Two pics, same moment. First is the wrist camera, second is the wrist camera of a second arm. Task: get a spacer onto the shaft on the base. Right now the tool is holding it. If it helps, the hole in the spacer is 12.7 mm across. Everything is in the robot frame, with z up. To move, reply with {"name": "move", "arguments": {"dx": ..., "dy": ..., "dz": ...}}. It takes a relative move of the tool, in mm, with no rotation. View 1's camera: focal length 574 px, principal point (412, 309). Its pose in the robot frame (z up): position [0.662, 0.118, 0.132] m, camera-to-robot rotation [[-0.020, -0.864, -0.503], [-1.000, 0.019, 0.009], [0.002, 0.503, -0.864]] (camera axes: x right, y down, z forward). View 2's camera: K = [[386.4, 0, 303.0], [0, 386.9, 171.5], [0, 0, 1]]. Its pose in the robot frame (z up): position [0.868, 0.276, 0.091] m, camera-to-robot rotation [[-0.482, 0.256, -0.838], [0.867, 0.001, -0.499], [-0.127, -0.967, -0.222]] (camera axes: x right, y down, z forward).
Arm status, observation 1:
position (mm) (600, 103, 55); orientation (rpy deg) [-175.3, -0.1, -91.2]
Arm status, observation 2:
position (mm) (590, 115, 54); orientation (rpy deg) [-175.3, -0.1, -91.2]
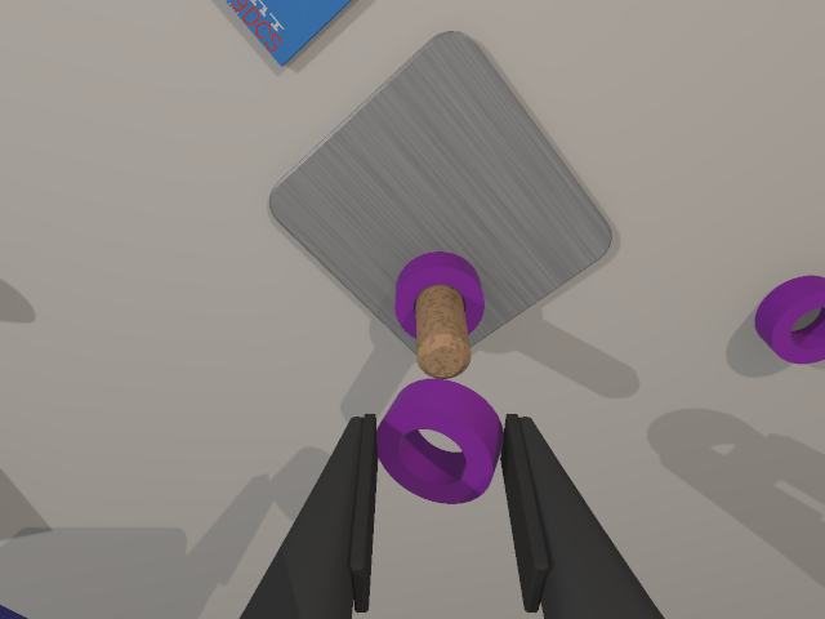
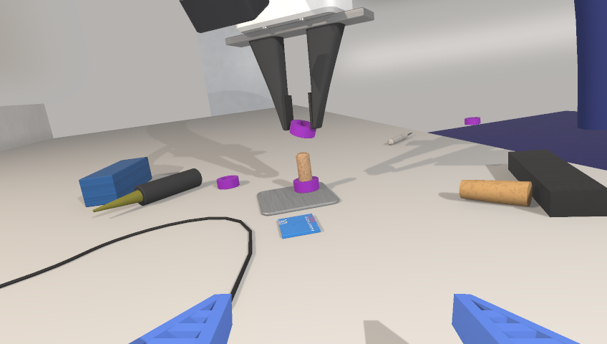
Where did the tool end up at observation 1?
(600, 103, 55)
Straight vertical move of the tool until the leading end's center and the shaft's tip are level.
{"name": "move", "arguments": {"dx": 0, "dy": 0, "dz": -16}}
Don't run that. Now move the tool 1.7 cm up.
{"name": "move", "arguments": {"dx": 0, "dy": 0, "dz": 17}}
